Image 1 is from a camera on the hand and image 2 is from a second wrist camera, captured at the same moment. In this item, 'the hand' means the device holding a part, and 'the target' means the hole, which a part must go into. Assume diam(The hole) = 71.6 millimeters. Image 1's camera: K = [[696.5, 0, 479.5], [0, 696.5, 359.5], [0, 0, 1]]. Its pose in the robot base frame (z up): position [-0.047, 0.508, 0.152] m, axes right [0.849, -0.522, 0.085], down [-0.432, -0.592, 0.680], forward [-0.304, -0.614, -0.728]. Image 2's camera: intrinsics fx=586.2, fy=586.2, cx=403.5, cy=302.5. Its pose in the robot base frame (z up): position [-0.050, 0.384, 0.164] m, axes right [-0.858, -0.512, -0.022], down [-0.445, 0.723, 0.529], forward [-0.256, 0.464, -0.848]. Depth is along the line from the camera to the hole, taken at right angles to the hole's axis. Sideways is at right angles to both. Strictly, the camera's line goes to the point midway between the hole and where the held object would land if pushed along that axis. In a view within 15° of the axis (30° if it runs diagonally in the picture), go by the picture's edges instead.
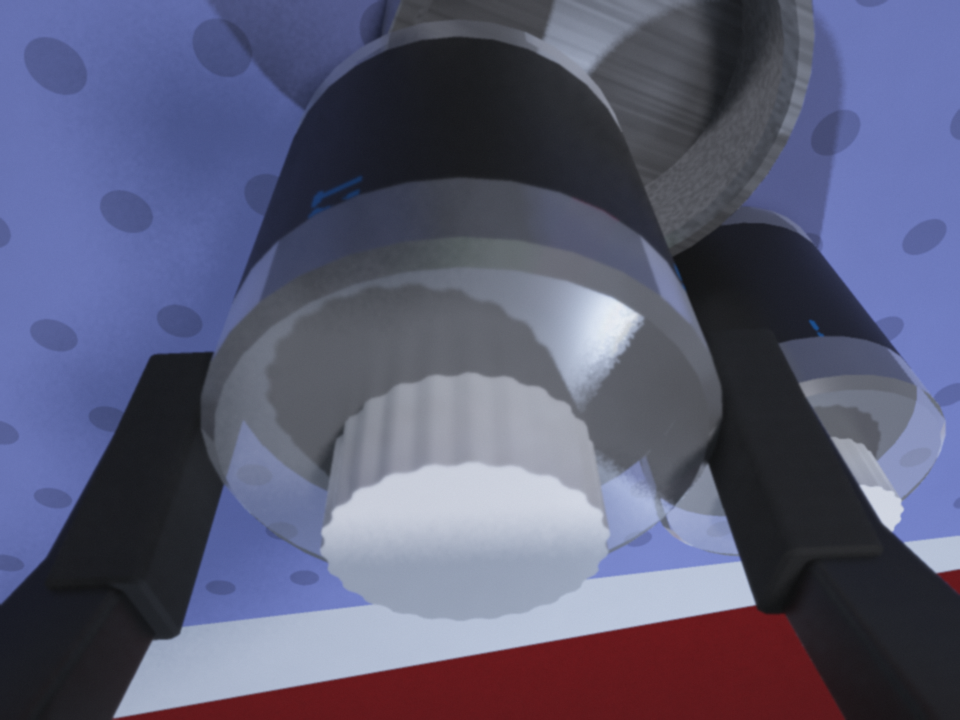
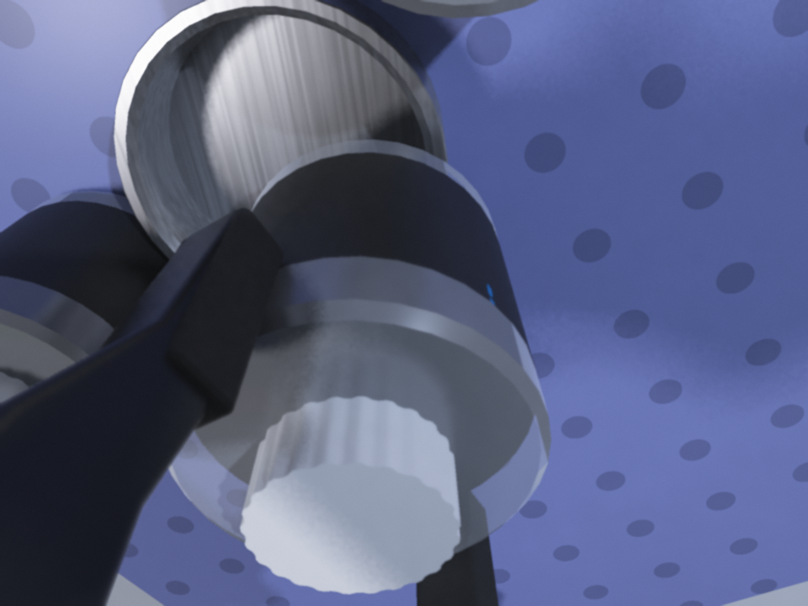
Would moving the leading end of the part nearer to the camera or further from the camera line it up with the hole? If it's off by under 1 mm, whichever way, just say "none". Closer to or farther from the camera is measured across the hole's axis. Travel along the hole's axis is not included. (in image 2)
Nearer

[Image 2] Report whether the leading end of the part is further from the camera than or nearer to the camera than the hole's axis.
Further

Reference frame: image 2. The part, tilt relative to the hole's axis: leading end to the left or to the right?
Left

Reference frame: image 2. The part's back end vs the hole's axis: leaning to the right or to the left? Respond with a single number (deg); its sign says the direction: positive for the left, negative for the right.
-2

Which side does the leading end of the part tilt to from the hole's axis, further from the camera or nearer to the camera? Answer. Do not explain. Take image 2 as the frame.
Nearer

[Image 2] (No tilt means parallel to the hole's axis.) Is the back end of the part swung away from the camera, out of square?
Yes

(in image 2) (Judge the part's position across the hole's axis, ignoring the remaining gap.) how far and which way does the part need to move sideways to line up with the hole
27.2 mm left

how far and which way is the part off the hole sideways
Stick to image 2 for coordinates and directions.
27.2 mm right
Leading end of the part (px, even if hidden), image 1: (460, 190)
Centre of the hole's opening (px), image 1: (596, 111)
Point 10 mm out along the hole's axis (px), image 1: (608, 135)
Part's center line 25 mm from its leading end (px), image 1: (461, 268)
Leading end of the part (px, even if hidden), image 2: (372, 258)
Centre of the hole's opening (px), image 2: (282, 176)
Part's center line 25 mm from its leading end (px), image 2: (367, 317)
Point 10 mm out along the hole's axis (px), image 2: (273, 191)
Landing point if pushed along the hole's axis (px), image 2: (374, 244)
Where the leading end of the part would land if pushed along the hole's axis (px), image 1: (457, 171)

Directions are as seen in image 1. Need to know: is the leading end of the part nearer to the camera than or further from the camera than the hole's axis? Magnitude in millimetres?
Further, 2.5 mm

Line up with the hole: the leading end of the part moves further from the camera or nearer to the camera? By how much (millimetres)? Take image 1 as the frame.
Nearer, 2.5 mm
